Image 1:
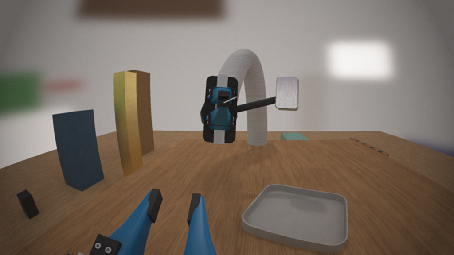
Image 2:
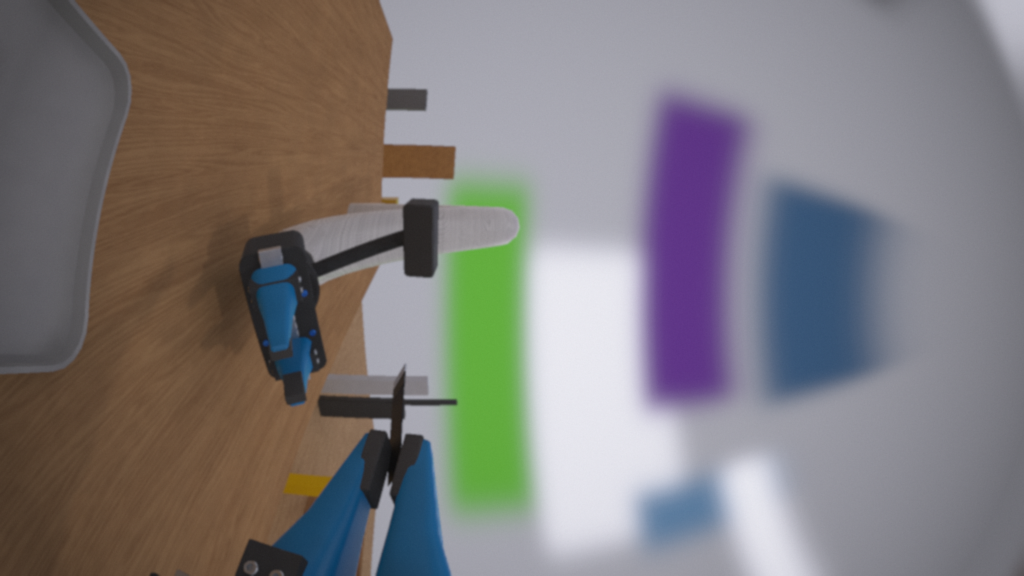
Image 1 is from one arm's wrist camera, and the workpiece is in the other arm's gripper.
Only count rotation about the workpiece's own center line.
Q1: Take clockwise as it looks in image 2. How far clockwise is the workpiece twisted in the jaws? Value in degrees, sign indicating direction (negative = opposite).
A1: 30

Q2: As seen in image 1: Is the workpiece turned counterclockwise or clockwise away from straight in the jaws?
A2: counterclockwise

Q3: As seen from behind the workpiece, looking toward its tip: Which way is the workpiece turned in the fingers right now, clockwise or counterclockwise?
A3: clockwise

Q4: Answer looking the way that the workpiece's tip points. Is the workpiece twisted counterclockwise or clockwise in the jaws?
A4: clockwise
